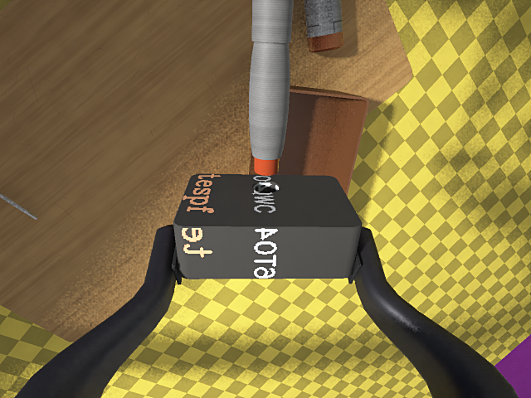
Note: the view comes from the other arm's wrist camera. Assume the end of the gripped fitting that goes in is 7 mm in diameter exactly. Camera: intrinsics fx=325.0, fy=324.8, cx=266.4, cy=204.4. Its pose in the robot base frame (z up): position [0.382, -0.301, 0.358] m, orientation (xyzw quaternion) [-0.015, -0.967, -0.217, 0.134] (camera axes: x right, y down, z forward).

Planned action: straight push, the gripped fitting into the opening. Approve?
Yes. It's lined up and straight, so slide it straight in.
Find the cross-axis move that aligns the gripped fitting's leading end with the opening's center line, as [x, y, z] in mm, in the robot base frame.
[-0.1, 0.0, 0.0]
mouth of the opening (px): [266, 186]
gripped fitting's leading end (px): [266, 170]
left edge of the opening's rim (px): [253, 186]
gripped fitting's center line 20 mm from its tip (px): [269, 99]
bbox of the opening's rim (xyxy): [253, 181, 278, 192]
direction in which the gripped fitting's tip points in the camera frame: [-0.04, 0.87, 0.49]
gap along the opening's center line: 5.1 mm
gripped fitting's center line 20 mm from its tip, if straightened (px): [269, 99]
